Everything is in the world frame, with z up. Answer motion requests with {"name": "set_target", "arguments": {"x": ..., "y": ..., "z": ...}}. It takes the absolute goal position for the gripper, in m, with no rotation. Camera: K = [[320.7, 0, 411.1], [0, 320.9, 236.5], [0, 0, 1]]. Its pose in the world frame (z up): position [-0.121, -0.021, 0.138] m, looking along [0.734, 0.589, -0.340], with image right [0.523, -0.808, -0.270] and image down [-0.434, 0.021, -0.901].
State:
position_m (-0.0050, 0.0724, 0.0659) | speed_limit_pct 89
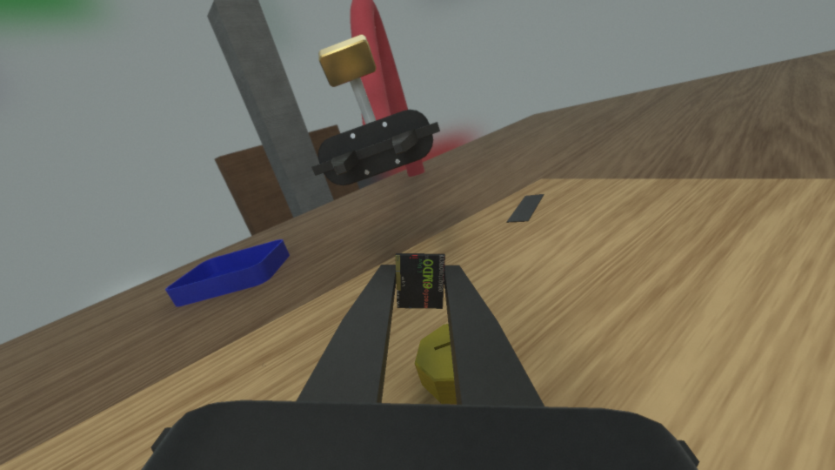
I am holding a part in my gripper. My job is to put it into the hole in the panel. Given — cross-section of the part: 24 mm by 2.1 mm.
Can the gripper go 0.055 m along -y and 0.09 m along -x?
{"name": "set_target", "arguments": {"x": -0.0950, "y": 0.0174, "z": 0.0659}}
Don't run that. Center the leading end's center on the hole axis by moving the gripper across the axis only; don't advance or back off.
{"name": "set_target", "arguments": {"x": 0.0043, "y": 0.0633, "z": 0.0659}}
